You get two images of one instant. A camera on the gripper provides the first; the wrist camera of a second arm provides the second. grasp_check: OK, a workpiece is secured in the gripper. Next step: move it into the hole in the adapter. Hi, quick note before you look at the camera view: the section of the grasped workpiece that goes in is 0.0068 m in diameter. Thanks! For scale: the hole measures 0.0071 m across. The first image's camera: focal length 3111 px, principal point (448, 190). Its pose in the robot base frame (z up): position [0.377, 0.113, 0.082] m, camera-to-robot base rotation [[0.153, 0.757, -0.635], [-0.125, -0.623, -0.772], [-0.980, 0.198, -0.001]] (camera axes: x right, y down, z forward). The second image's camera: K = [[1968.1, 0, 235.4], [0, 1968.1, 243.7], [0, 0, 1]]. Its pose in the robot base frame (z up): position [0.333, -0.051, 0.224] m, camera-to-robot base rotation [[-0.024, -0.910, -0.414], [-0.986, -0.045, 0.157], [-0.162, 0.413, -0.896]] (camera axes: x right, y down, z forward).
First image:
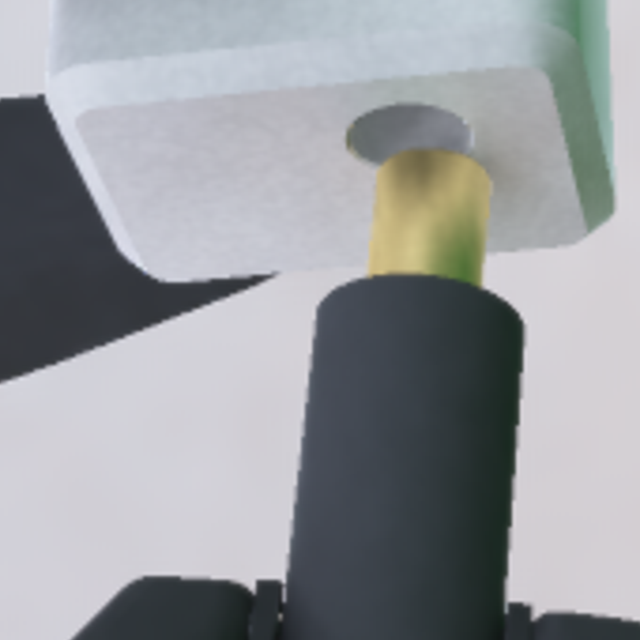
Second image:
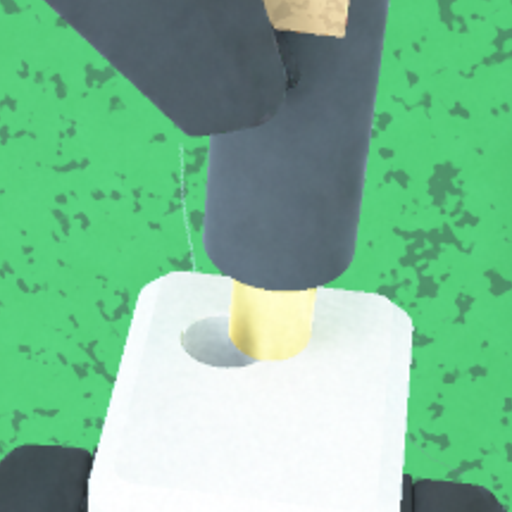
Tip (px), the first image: (434, 176)
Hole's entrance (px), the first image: (409, 139)
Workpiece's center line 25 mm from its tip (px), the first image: (397, 565)
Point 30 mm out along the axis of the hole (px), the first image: (409, 612)
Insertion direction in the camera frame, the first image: [-0.01, -0.84, 0.54]
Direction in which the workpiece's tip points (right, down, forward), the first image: [0.08, -0.86, 0.51]
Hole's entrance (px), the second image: (225, 339)
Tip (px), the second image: (269, 334)
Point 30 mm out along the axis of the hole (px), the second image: (248, 15)
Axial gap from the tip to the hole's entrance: 0.4 mm
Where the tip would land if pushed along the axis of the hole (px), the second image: (268, 338)
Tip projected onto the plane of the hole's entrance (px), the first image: (434, 170)
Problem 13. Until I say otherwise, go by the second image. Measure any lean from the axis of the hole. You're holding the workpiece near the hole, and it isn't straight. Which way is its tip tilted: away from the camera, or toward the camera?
away
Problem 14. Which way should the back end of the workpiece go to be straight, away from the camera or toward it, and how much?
Away from the camera, 5 degrees.
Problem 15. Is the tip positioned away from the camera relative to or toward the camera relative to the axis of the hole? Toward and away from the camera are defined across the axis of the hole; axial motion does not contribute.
Away
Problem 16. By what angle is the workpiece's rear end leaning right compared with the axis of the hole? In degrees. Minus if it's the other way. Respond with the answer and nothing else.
1
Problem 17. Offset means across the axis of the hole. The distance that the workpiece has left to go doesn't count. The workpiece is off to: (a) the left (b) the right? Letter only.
b
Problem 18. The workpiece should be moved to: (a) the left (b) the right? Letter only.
a
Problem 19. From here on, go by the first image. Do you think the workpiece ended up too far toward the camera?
No
